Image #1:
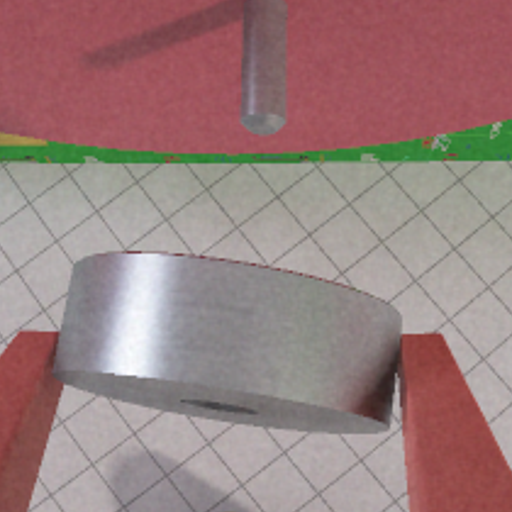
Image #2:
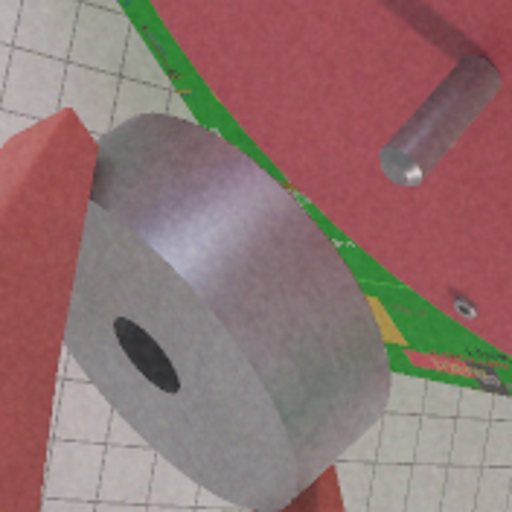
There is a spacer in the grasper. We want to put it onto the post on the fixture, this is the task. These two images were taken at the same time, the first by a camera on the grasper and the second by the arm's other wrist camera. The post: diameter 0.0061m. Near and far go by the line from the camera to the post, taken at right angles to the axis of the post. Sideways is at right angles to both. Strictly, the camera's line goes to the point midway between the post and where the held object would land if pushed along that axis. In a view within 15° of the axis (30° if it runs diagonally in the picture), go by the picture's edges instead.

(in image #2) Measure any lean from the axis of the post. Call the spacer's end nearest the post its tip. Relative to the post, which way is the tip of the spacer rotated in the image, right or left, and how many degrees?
Right, 7 degrees

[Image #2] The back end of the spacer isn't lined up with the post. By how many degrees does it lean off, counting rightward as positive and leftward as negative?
-7°

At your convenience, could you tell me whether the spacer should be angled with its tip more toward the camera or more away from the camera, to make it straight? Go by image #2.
Toward

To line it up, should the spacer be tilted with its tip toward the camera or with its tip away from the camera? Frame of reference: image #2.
Tilt it 4° with its tip toward the camera.

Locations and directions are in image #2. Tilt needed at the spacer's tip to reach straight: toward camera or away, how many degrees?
Toward, 4°

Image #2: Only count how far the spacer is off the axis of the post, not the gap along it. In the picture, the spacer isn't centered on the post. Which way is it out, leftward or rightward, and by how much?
Leftward, 4.9 mm
